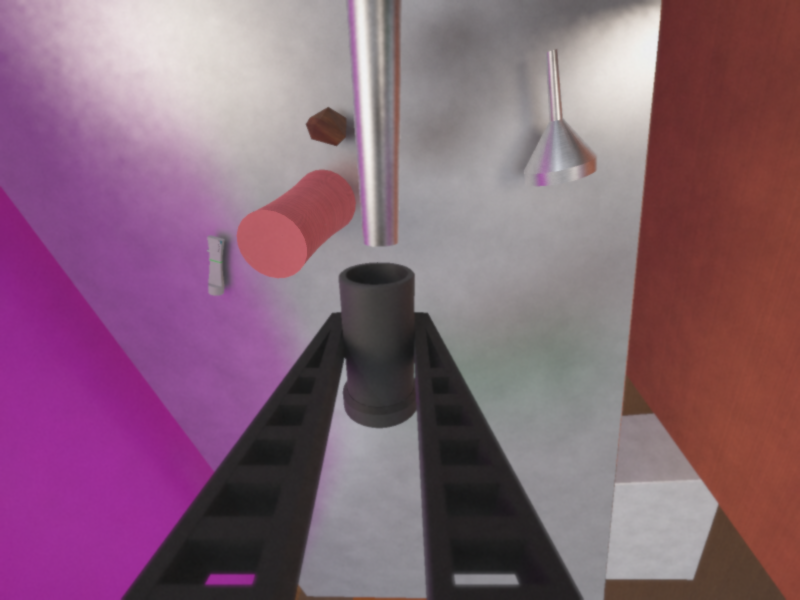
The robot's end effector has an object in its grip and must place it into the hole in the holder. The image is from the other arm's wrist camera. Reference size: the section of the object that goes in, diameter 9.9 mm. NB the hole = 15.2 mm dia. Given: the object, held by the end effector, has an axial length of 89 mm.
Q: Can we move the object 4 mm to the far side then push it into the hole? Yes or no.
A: Yes. It's already straight, so go ahead.

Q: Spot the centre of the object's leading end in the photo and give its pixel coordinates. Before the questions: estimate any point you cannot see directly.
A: (381, 241)

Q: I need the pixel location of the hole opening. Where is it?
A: (376, 273)

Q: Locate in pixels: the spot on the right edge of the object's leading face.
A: (398, 241)

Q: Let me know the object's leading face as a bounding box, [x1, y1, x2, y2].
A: [363, 237, 398, 246]

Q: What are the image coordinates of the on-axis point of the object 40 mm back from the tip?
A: (374, 18)

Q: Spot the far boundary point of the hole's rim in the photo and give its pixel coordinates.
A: (376, 263)

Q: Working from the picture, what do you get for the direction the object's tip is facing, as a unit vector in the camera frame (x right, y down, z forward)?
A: [0.01, 0.91, 0.41]

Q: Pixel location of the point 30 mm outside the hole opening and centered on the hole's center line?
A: (371, 136)

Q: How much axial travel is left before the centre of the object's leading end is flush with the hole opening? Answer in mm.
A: 9 mm

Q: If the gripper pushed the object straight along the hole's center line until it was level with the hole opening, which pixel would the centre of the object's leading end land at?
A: (382, 278)

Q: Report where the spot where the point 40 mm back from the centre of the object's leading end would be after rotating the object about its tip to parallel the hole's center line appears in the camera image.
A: (374, 18)
